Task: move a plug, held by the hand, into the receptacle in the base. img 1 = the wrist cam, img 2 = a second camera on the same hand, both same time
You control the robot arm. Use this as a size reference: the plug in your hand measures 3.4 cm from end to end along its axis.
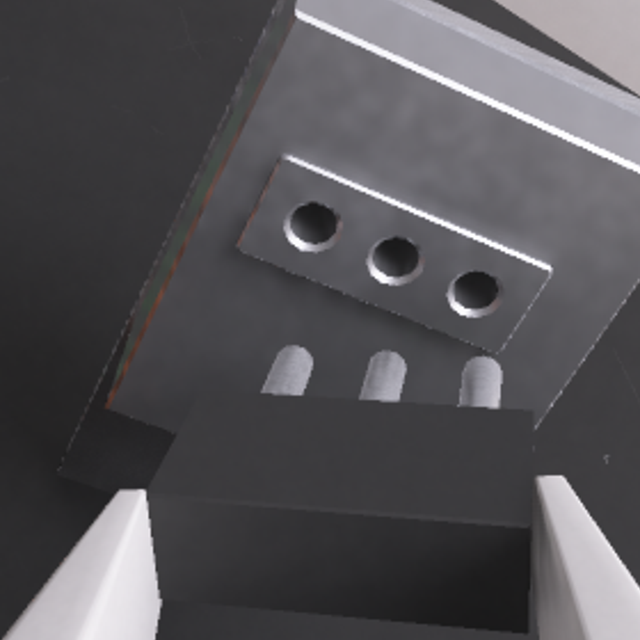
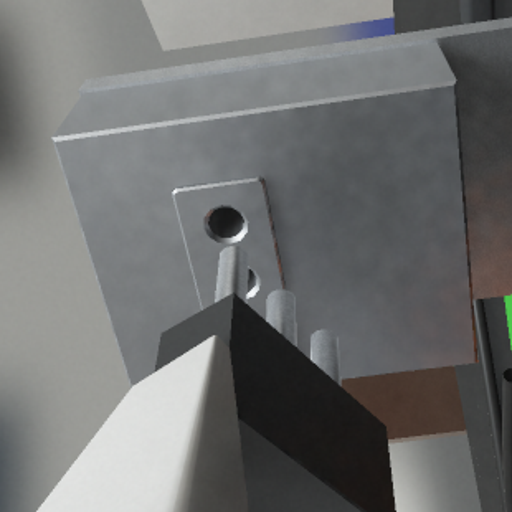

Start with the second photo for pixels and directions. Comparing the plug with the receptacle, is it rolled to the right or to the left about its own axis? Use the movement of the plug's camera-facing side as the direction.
Left
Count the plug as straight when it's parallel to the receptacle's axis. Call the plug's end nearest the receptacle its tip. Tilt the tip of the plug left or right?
Right
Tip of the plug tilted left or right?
Left
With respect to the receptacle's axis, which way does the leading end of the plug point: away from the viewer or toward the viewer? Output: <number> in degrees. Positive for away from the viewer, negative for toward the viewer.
-10
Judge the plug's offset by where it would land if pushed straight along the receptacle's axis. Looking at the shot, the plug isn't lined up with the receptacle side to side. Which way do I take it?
Left
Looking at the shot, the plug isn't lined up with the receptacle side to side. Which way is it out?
Right
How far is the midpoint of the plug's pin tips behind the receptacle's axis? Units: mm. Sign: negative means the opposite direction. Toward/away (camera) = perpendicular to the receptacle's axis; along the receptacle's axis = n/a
-4.8
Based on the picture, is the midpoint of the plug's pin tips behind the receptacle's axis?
No
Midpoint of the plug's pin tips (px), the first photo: (387, 366)
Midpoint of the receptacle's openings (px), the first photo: (395, 260)
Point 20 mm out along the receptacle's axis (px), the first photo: (399, 355)
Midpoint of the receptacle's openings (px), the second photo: (238, 282)
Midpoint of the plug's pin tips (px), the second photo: (281, 299)
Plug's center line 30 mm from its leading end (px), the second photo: (279, 465)
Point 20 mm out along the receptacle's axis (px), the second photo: (229, 356)
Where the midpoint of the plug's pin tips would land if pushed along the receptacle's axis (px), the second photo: (282, 263)
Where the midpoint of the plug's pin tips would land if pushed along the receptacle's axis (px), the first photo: (386, 315)
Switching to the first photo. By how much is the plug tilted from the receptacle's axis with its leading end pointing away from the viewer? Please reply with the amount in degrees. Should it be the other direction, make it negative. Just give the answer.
6
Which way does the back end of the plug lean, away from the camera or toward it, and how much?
Toward the camera, 6 degrees.
